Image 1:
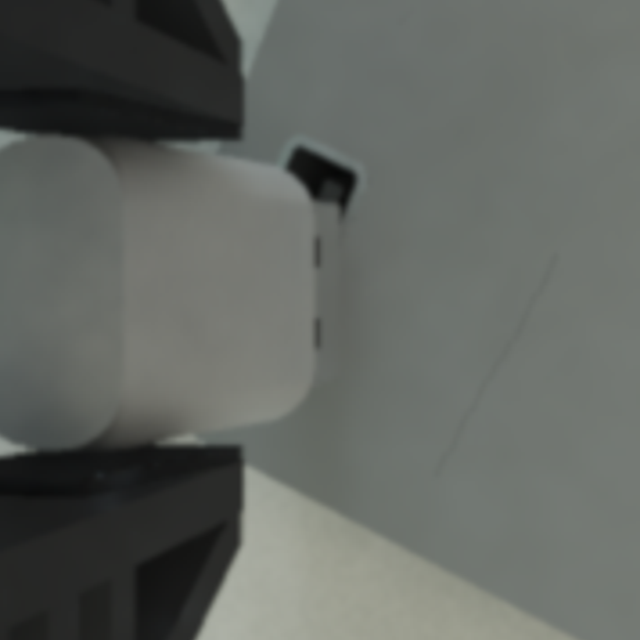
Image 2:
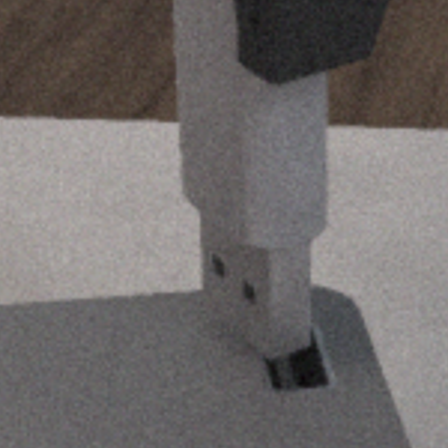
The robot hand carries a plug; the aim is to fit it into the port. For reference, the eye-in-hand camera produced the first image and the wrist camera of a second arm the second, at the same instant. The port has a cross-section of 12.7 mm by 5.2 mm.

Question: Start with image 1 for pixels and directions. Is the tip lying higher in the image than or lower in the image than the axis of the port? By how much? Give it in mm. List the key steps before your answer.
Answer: Tip at (308, 292), port at (293, 242)
Gap along the axis ≈ 2.5 mm
Pushed straight in, it lands at (320, 289)
Its miss has a component of 52.3 px toward the bottom of the picture
Scale that way ≈ 14.54 px/mm
Offset = 52.3 / 14.54 = 3.6 mm
Final answer: 3.6 mm lower

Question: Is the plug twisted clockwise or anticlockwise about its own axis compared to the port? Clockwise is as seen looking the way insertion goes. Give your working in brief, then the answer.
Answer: Across its tip, its midline runs from (308, 204) to (308, 381)
Matched to the port, that would run from (344, 212) to (272, 372)
So it's rolled about 25° anticlockwise
Final answer: Anticlockwise

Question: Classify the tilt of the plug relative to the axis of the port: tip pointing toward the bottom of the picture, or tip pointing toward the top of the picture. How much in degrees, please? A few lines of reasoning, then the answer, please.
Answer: Tip at (308, 292)
30 mm back along its center line: (145, 292)
If it were straight, that would be at (120, 347)
The difference has a component of 46.6 px toward the top of the picture
At about 18.58 px/mm, that's 46.6 / 18.58 = 2.5 mm
Its tail end leans asin(2.5 / 30) = 5° that way, so its tip points toward the bottom of the picture
Final answer: 5 degrees down

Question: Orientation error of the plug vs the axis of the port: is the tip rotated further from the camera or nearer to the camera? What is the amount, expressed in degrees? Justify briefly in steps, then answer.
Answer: Tip at (308, 292)
30 mm back along its center line: (145, 292)
If it were straight, that would be at (120, 347)
The difference has a component of 36.6 px nearer to the camera
At about 16.77 px/mm, that's 36.6 / 16.77 = 2.2 mm
Its tail end leans asin(2.2 / 30) = 4° that way, so its tip points further from the camera
Final answer: 4 degrees further

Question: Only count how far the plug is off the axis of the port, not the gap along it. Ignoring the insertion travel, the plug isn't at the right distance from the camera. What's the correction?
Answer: Move it farther from the camera.

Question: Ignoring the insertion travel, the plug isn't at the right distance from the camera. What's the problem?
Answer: It's too close to the camera.
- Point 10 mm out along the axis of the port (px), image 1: (240, 253)
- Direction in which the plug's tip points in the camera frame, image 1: [0.27, 0.00, 0.96]
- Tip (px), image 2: (255, 325)
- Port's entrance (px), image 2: (292, 357)
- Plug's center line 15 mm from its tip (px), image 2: (252, 181)
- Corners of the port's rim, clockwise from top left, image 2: (256, 328), (311, 324), (331, 386), (273, 391)
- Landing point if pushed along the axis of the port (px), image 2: (256, 349)
